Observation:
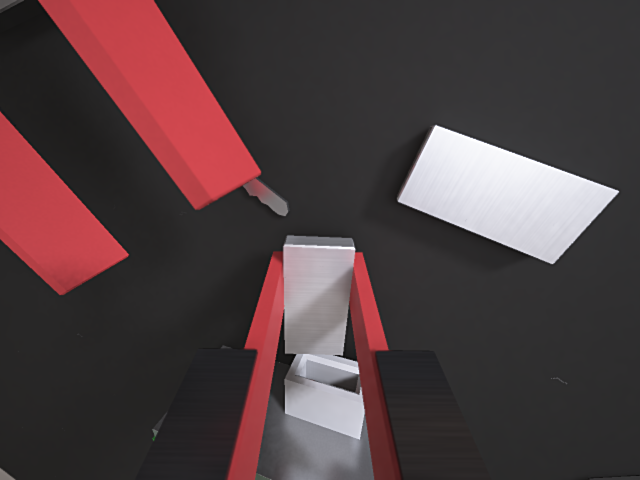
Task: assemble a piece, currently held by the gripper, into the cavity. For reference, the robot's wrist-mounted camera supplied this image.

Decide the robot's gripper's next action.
Twist the piece 16.9° clockwise, as seen from its tail end. Move the piece 8.4 mm to the right and 2.9 mm nearer to the camera. Then slide it straight in.
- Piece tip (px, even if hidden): (314, 347)
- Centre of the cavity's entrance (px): (329, 372)
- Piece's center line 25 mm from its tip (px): (316, 306)
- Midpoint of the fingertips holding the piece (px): (317, 270)
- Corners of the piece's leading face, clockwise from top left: (288, 339), (340, 341), (341, 355), (286, 353)
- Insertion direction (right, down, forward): [-0.04, 0.91, 0.40]

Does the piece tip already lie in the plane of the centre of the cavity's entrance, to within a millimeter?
No
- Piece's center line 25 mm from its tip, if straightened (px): (316, 305)
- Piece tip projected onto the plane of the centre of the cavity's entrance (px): (313, 365)
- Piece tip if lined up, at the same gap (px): (331, 353)
